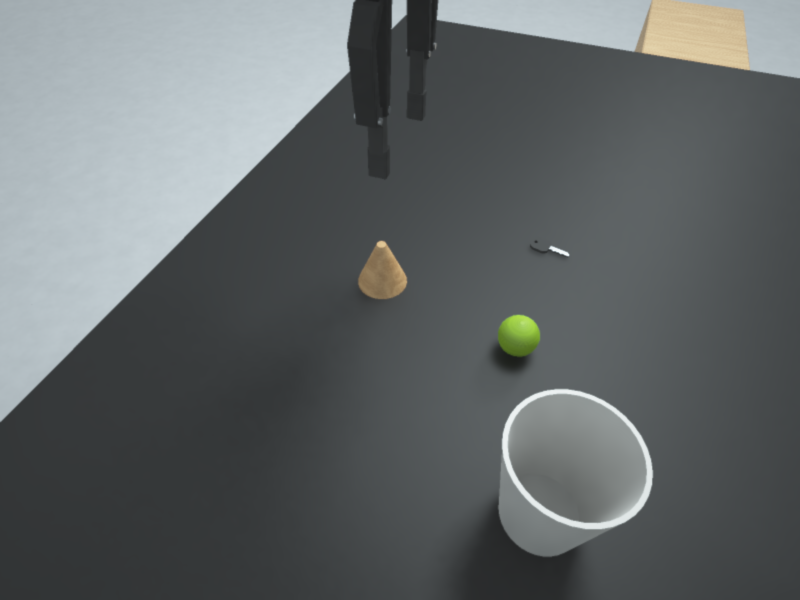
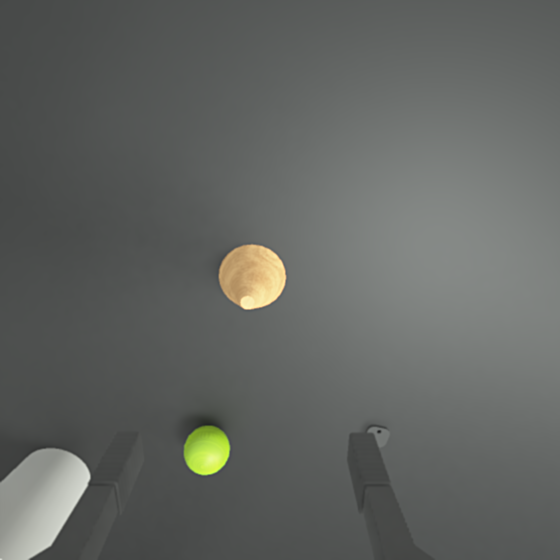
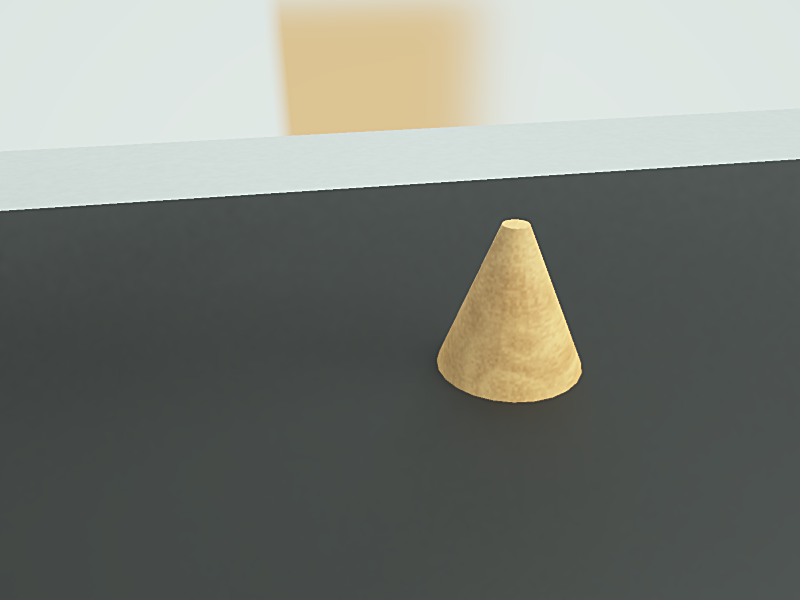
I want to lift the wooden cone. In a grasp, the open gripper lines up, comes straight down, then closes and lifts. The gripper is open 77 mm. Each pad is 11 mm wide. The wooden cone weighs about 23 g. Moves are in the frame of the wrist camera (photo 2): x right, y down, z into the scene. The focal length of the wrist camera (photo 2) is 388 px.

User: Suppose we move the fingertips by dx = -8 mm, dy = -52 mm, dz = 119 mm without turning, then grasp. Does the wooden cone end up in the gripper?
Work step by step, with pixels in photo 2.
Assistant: Open fingertips: (193, 295) and (306, 296)
Their height above the table: 28 mm
Way in: clear.
The fingers overlap it by 23 mm from their tips.
Width at the pads: 26 mm
Once gripped, the pads press on it about 20° from head-on.
Weight: about 23 g
Center of mass: (251, 283), 4 mm horizontally from the middle of where it's gripped
The pads can hold that.
Answer: Yes
